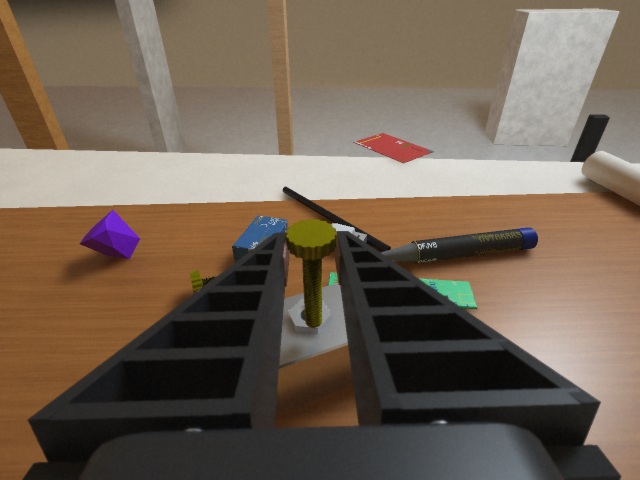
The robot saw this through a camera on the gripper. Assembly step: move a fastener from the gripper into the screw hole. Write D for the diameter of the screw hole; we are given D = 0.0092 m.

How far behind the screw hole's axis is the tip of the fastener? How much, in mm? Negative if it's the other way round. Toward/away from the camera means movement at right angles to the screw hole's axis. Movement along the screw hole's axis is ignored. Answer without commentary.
-12.9

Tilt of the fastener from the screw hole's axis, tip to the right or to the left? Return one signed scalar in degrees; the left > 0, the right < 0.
0

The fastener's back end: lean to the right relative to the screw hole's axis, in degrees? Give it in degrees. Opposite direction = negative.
0

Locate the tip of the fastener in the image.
(313, 321)

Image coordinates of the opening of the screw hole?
(309, 312)

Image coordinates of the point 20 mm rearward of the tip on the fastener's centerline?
(312, 289)

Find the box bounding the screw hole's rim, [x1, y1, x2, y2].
[300, 305, 318, 319]

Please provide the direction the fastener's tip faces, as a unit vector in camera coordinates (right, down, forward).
[0.02, 0.82, 0.57]

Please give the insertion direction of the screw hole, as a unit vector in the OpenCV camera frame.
[0.02, 0.82, 0.57]

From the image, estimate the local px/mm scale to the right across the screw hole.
2.0

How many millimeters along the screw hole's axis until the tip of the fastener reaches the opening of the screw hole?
7.7 mm
